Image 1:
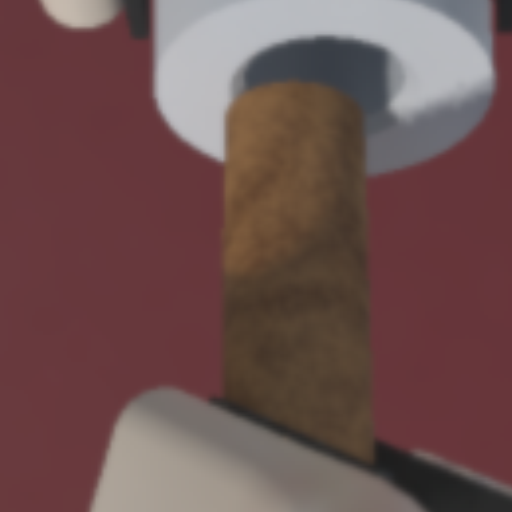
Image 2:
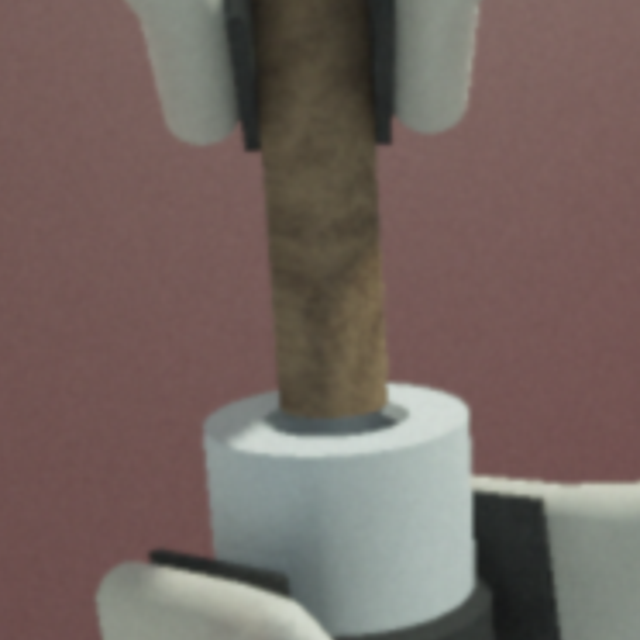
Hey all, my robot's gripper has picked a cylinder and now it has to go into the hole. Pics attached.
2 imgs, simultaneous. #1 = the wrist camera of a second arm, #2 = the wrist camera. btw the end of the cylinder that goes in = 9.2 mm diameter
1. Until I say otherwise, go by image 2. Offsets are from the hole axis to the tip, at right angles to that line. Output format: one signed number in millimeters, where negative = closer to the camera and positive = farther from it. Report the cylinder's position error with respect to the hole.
3.8
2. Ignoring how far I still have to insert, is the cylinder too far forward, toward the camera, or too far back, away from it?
It's too far back.
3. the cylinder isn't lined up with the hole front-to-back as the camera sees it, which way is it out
back, away from the camera
